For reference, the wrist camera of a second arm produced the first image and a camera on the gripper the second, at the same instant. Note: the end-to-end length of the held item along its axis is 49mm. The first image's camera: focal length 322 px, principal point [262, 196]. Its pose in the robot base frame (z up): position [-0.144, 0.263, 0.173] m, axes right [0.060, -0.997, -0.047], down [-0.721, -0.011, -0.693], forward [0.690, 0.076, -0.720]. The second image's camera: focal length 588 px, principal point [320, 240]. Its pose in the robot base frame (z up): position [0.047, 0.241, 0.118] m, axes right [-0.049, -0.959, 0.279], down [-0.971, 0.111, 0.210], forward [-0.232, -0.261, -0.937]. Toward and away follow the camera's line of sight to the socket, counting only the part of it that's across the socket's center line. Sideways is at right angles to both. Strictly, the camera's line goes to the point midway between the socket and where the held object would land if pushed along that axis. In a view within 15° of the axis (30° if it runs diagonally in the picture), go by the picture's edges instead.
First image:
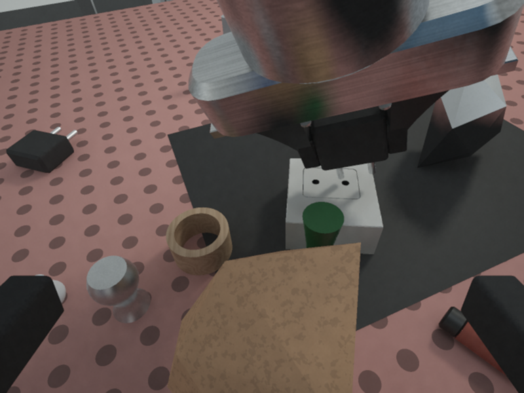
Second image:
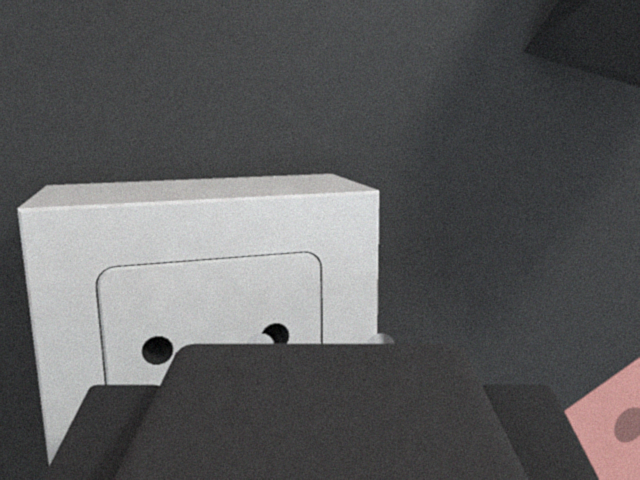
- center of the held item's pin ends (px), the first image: [356, 174]
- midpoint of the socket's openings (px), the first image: [330, 182]
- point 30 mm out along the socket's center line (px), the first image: [336, 145]
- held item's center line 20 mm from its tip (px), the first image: [352, 151]
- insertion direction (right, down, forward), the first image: [0.05, 0.69, 0.72]
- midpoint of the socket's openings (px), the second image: [218, 343]
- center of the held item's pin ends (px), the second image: [320, 344]
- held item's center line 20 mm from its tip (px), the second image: [320, 418]
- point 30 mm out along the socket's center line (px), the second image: [248, 441]
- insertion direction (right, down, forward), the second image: [-0.28, -0.21, 0.94]
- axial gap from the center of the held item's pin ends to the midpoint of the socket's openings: 6.8 mm
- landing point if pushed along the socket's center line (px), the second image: [309, 329]
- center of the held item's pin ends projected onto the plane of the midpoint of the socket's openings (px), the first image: [354, 182]

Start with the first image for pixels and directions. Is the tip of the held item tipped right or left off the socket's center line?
right

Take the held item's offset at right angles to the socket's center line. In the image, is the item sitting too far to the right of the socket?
Yes

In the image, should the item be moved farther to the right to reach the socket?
No

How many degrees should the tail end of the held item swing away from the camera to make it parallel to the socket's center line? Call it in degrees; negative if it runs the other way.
8

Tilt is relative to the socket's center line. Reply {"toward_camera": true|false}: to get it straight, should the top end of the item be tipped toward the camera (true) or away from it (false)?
{"toward_camera": false}

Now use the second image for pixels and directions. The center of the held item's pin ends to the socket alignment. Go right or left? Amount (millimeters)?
14.4 mm left
